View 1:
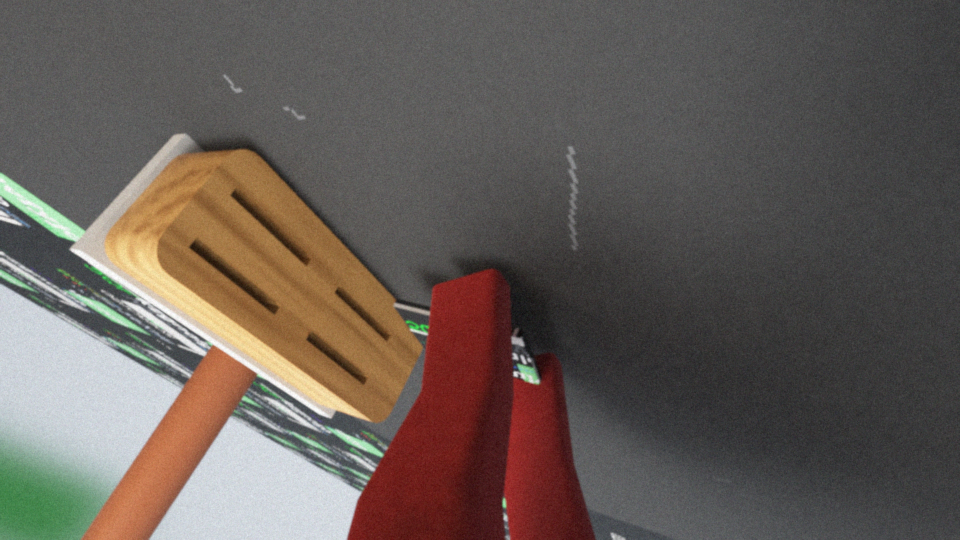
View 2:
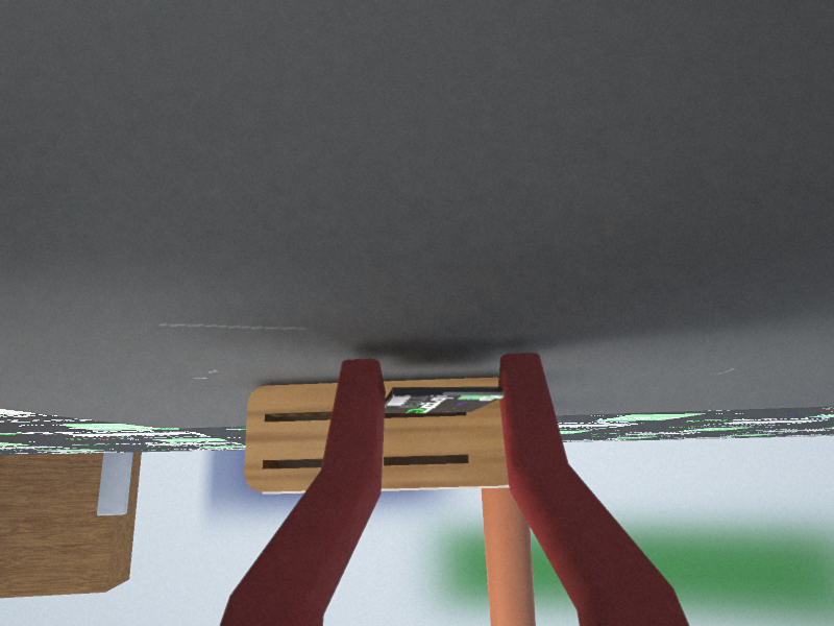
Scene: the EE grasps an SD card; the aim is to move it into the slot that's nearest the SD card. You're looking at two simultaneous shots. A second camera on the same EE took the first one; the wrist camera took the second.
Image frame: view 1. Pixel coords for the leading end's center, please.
[412, 327]

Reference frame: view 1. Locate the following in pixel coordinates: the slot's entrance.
[364, 314]

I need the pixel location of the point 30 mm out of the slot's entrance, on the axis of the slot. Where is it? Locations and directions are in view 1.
[455, 331]

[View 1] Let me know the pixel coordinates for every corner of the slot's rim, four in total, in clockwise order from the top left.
[339, 284], [391, 334], [387, 341], [334, 292]

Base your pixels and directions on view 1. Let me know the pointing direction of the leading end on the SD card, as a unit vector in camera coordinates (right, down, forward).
[-0.89, -0.18, 0.41]

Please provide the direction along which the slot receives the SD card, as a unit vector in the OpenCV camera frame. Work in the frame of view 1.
[-0.82, -0.08, 0.56]

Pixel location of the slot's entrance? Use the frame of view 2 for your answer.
[424, 412]

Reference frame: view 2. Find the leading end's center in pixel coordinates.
[426, 408]

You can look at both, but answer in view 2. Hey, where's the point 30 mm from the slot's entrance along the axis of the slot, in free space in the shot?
[419, 401]

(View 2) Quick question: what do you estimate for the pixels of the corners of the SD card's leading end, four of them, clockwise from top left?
[380, 405], [470, 404], [470, 412], [381, 413]

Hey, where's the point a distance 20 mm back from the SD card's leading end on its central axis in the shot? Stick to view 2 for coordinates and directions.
[439, 399]

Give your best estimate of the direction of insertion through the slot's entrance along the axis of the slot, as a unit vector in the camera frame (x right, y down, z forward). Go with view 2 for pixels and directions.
[0.06, 0.26, 0.96]

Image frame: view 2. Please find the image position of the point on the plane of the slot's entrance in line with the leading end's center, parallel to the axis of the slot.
[428, 414]

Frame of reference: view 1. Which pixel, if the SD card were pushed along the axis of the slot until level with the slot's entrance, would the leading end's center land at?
[366, 318]

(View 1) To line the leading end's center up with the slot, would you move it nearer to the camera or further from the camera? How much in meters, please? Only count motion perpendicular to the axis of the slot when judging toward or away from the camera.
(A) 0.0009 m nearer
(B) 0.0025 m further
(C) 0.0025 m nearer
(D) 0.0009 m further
A

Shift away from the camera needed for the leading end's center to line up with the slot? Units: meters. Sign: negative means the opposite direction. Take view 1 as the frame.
-0.0009

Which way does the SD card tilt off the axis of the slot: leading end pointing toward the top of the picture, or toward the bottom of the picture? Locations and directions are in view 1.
Up

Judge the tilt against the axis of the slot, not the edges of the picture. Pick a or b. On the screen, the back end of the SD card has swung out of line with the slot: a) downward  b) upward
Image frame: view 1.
a

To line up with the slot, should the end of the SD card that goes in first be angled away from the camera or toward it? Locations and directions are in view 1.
away

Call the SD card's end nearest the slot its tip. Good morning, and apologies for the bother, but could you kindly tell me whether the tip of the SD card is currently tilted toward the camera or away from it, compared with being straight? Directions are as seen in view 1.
Toward
